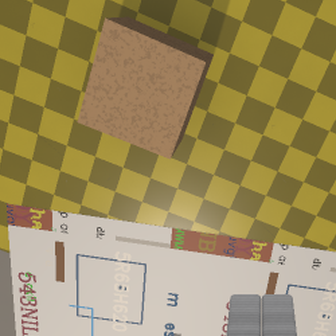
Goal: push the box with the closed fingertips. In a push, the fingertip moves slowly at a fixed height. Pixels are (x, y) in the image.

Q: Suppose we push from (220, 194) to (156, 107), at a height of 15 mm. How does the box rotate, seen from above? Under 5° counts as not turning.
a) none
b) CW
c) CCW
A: b
